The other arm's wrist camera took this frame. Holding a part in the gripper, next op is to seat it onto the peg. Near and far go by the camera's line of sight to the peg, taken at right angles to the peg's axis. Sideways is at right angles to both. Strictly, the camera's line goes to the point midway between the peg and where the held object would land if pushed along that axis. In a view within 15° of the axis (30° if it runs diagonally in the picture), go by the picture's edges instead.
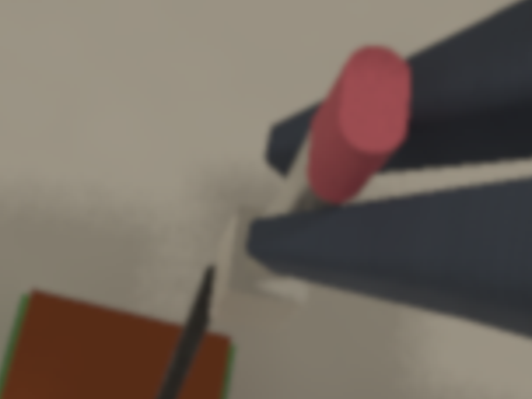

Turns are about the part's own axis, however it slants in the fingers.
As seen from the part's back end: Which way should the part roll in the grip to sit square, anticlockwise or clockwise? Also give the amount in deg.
4 deg clockwise
